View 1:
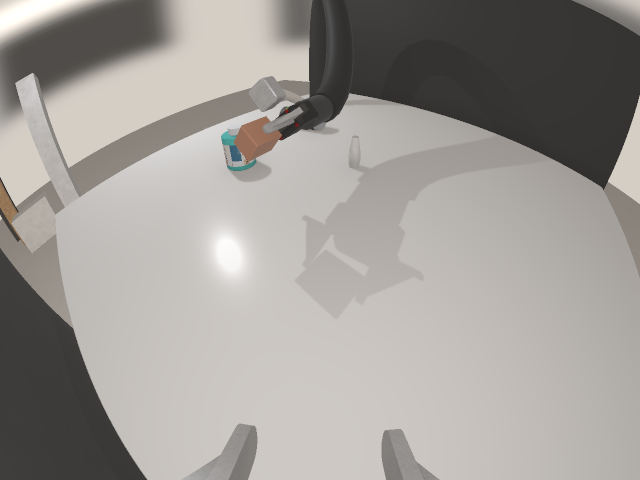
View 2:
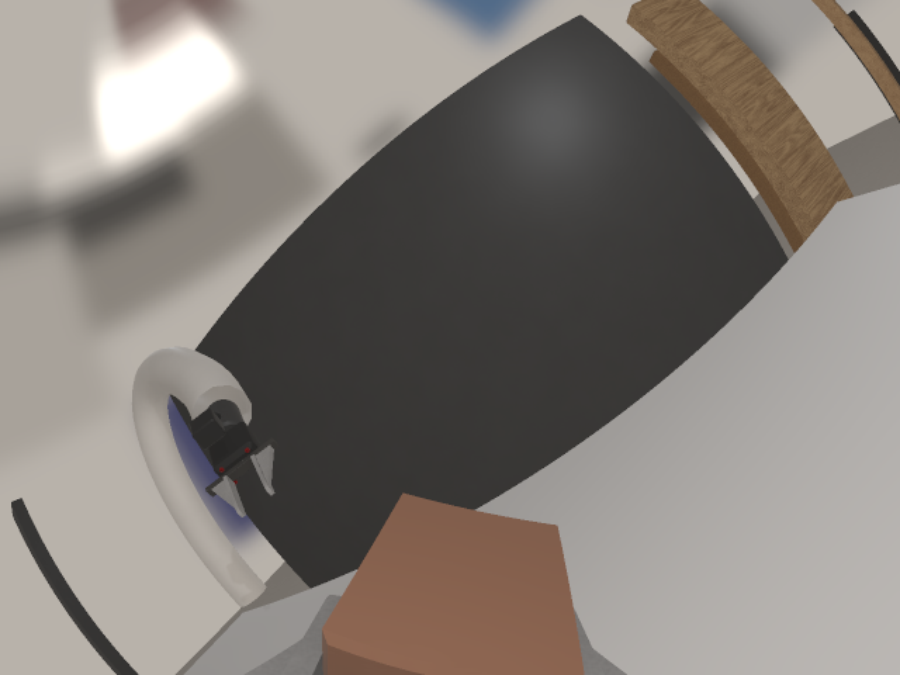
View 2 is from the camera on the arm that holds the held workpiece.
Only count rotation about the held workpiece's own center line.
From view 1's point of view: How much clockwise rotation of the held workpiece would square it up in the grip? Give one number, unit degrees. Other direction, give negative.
10
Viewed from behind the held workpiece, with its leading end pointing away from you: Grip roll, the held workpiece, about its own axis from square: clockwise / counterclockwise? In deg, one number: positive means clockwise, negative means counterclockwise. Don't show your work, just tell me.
10
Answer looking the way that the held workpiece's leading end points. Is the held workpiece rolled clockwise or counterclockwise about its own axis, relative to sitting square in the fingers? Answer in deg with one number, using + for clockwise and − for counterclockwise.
10
